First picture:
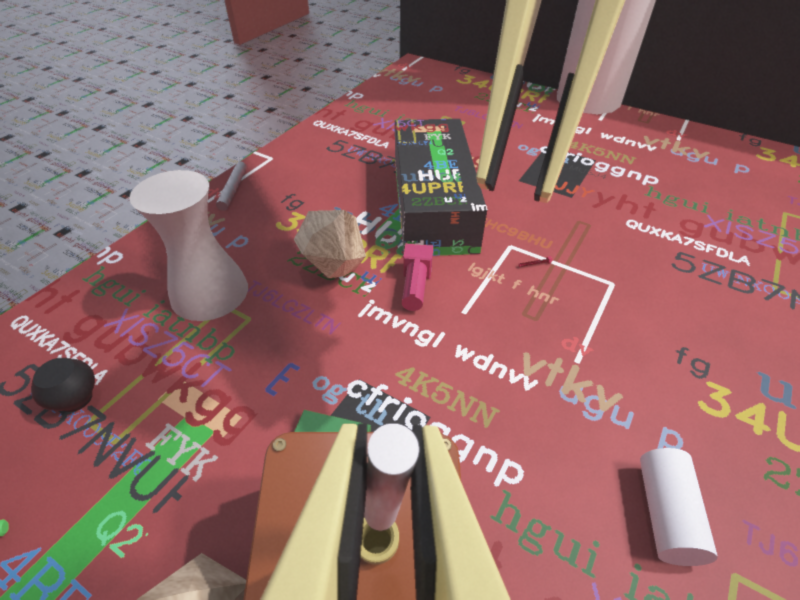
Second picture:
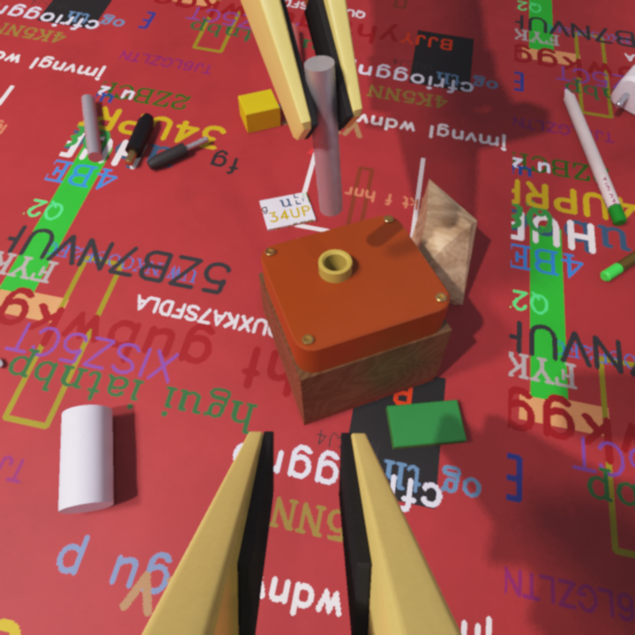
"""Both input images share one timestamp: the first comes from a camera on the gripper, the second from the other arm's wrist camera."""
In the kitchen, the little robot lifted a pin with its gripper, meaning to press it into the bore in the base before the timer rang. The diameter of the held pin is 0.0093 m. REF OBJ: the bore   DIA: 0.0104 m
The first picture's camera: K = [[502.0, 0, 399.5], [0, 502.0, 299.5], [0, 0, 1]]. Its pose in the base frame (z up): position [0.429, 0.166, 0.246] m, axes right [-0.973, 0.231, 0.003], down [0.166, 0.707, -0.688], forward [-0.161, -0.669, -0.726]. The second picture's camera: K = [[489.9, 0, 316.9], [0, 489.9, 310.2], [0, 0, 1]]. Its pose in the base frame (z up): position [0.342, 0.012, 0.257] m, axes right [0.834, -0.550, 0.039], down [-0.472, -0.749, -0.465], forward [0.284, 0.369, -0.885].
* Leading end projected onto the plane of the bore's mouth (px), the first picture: [383, 532]
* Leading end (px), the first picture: [380, 512]
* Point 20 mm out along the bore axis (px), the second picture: [335, 228]
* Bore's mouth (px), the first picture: [375, 536]
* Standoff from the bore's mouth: 3.32 cm
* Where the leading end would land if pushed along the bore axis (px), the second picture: [331, 264]
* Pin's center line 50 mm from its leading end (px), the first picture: [390, 461]
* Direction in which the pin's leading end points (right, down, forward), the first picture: [-0.07, 0.55, 0.83]
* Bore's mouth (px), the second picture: [335, 261]
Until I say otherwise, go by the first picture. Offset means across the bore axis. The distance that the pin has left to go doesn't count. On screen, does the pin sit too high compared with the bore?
Yes
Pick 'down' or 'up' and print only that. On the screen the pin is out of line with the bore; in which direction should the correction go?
down
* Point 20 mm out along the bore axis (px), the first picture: [373, 525]
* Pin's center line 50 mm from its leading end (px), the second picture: [321, 90]
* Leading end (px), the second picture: [331, 208]
